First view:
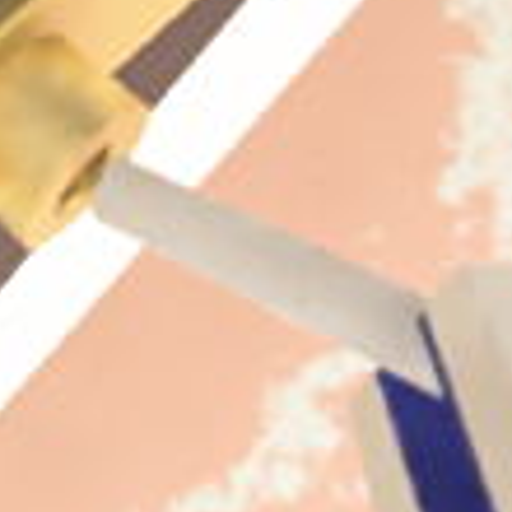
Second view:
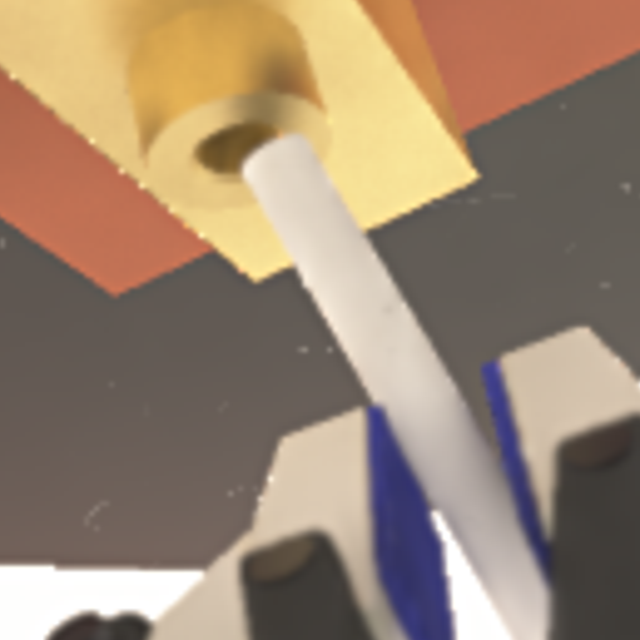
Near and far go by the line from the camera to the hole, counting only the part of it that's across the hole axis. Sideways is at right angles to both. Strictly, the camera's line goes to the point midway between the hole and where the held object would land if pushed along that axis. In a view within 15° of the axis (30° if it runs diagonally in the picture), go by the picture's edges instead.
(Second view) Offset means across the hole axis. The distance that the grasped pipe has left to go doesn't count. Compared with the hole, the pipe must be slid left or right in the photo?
Left

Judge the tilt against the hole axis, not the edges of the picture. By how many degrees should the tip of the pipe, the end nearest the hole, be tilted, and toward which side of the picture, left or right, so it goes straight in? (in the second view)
13° to the right

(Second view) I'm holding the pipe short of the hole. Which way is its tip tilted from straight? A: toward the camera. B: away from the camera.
A

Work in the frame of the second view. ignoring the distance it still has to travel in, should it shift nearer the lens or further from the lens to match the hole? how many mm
further from the lens, 2 mm

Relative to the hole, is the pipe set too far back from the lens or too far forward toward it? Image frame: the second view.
Too far forward toward the lens, 2 mm.

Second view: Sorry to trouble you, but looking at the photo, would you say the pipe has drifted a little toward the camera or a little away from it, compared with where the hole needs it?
toward
